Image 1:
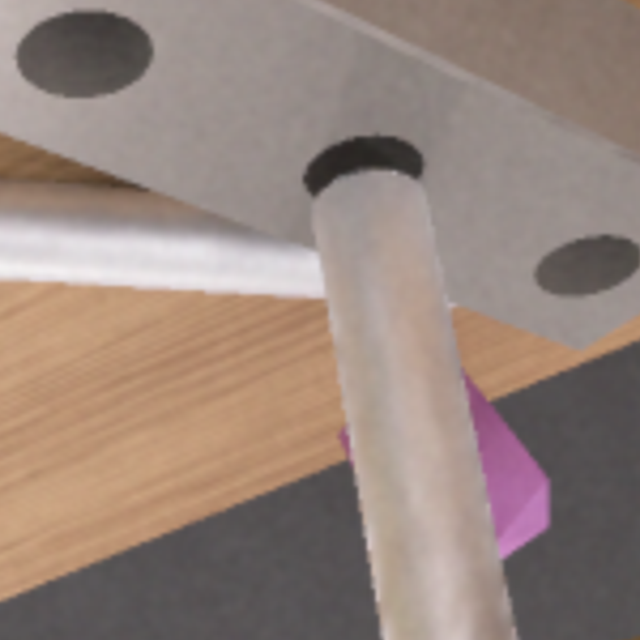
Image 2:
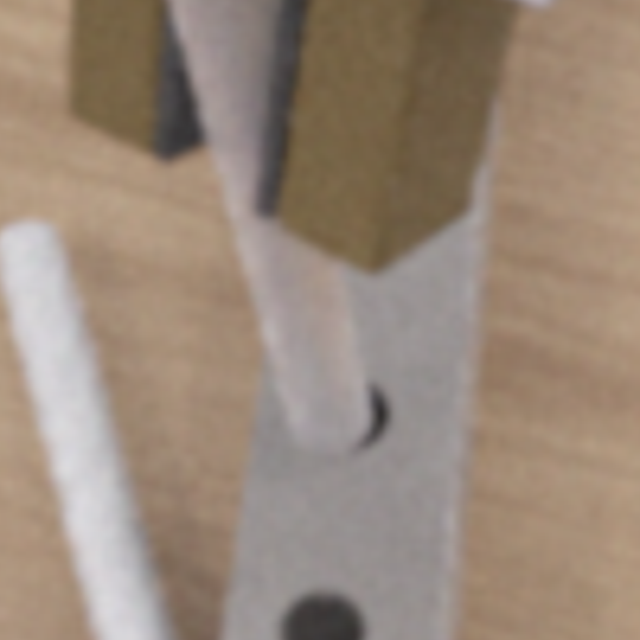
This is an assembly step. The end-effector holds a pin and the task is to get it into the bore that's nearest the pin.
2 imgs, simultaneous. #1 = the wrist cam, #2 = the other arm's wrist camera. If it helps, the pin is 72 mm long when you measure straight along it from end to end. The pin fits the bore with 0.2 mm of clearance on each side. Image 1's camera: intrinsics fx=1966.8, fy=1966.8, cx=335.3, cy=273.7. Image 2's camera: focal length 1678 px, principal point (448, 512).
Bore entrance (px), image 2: (348, 414)
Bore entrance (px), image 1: (363, 172)
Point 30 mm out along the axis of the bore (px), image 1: (430, 529)
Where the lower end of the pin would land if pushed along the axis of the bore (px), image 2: (332, 427)
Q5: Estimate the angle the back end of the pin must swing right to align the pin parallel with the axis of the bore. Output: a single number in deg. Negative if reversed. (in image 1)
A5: 0.0
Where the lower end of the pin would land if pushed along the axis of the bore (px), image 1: (365, 189)
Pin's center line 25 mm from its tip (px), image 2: (301, 297)
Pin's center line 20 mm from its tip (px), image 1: (408, 418)
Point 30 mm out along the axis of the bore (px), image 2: (313, 254)
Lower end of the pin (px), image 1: (366, 191)
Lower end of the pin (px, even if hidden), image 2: (332, 426)
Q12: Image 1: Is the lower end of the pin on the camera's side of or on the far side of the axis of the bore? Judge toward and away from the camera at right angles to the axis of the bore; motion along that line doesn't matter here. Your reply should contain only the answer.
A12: Far side
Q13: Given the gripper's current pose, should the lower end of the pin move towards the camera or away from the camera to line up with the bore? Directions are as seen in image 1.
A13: Towards
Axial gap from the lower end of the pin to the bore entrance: 0 mm
